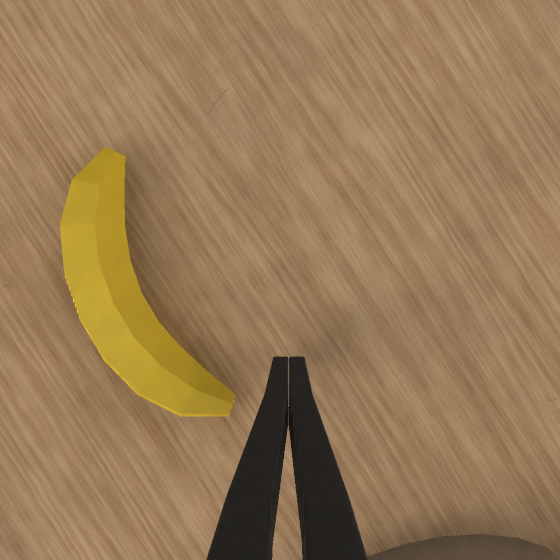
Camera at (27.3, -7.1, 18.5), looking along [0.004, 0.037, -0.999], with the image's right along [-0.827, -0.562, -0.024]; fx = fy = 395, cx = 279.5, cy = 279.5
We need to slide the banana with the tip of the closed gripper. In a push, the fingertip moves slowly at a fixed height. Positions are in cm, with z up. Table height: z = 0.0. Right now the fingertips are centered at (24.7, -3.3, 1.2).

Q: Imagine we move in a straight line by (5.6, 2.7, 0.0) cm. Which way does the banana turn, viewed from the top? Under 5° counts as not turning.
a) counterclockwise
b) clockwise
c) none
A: b

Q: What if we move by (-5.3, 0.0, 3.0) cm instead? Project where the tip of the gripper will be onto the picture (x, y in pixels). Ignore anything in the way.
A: (408, 475)

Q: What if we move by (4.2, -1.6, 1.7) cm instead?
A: (222, 291)
